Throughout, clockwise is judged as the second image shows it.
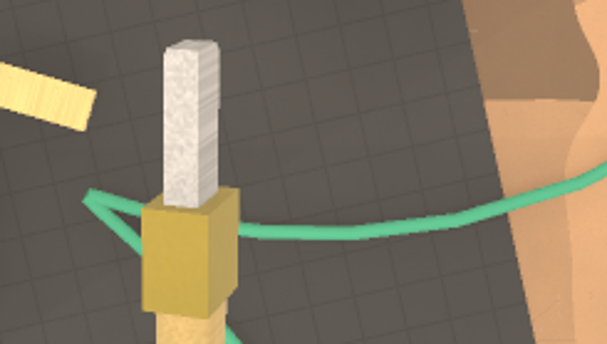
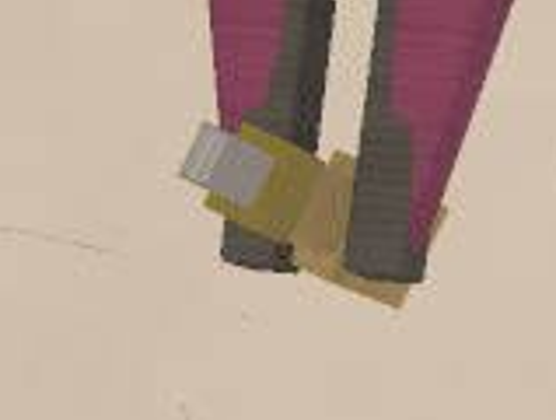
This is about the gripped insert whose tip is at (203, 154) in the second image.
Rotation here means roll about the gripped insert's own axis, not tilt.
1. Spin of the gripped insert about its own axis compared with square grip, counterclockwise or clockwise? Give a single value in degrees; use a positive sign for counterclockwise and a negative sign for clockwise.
-19.8
